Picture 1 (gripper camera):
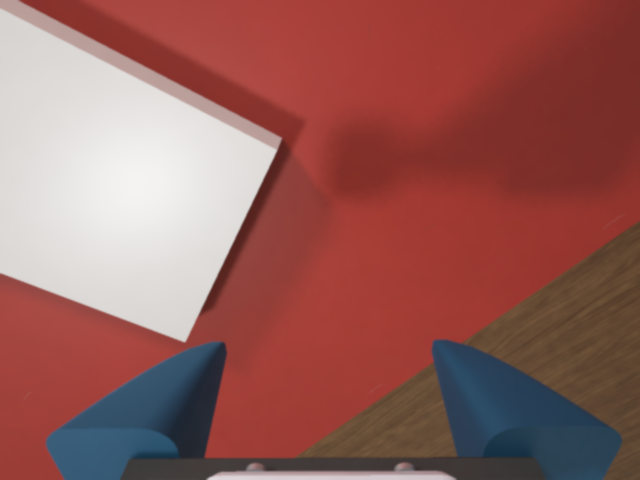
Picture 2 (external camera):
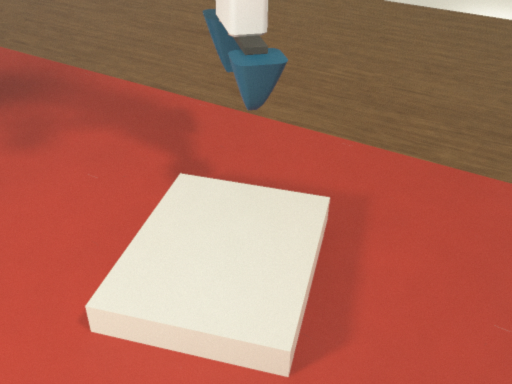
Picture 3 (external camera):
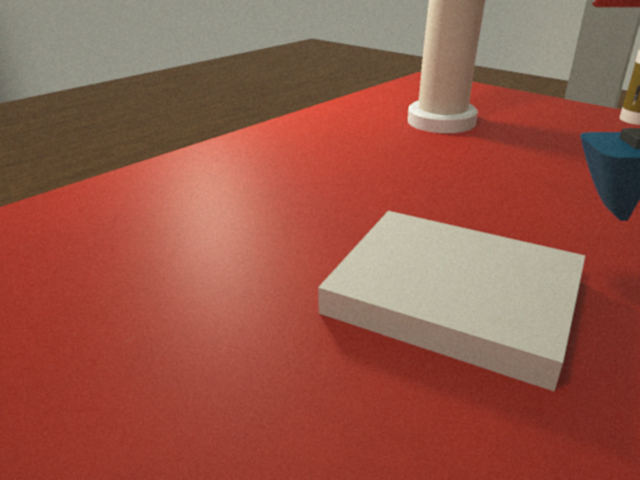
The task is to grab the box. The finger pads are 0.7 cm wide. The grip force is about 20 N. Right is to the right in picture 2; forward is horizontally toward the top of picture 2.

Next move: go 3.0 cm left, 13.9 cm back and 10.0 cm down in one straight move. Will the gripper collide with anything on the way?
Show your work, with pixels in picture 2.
Path of the gripper's tip: [240, 88] to [192, 299]
Height above the table: 8.3 cm to -1.7 cm
After 10.6 cm, a finger hits the box at [207, 183].
Answer: Yes
